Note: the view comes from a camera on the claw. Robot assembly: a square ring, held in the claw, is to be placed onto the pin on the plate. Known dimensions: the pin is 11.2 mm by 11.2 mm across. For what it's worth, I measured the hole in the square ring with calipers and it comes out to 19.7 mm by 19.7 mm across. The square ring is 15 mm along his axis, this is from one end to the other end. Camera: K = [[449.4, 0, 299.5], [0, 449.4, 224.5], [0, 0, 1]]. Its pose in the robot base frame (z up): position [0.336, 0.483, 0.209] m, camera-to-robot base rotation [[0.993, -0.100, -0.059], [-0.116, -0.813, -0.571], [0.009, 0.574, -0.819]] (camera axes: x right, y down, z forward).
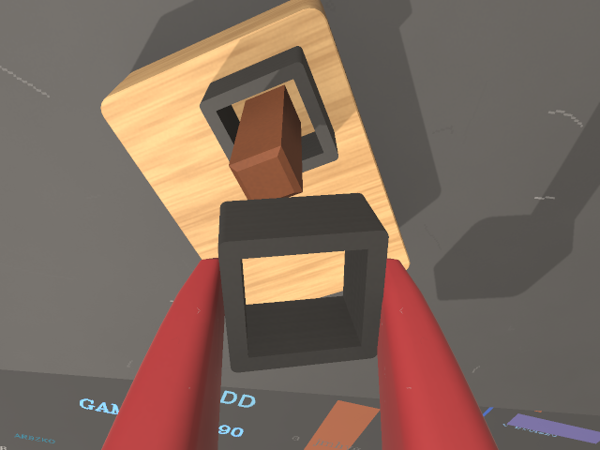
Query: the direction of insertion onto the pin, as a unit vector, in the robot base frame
[0.00, 0.00, -1.00]
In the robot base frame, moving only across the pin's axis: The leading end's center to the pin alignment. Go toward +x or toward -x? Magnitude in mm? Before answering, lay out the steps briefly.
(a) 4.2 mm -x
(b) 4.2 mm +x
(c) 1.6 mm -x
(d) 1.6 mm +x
Move to the right ≈ -6.2 mm, along [0.98, -0.18, 0.00]
Move further from the camera ≈ -10.2 mm, along [-0.18, -0.98, 0.00]
x: -6.2 × 0.98 + -10.2 × -0.18 = -4.2 mm
Final answer: a
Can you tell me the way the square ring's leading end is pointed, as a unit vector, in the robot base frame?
[-0.14, -0.12, -0.98]
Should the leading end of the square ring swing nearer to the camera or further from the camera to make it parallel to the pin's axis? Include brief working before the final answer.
If it were straight, the square ring would be seen about 39° from end-on
It's seen about 32° from end-on
Its rear end leans 39 - 32 = 7° nearer to the camera, so its leading end points further from the camera
Final answer: Nearer
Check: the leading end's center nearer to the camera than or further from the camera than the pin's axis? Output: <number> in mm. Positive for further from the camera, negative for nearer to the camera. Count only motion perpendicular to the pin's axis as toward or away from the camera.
10.2
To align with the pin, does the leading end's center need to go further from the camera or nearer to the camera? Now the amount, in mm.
10.2 mm nearer
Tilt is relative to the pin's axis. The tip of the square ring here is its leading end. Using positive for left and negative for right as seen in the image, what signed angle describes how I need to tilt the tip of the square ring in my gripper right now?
-7°
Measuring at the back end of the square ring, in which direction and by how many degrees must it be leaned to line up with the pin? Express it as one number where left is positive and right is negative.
+7°
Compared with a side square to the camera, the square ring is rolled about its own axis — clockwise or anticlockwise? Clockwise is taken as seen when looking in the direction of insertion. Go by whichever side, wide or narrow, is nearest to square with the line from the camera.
Clockwise
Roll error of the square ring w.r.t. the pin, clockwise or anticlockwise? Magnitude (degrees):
22° clockwise
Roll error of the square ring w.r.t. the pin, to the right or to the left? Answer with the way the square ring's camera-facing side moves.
Right
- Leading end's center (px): (294, 258)
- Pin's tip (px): (266, 182)
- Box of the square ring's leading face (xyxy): [219, 191, 364, 318]
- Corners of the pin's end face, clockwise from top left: (236, 171), (277, 156), (294, 192), (255, 206)
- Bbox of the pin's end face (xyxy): [236, 156, 294, 206]
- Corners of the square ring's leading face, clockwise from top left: (219, 200), (364, 191), (357, 306), (231, 318)
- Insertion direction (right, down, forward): [-0.01, -0.57, 0.82]
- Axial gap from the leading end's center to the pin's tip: 10.7 mm
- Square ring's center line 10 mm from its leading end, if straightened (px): (294, 295)
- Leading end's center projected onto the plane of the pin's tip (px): (294, 226)
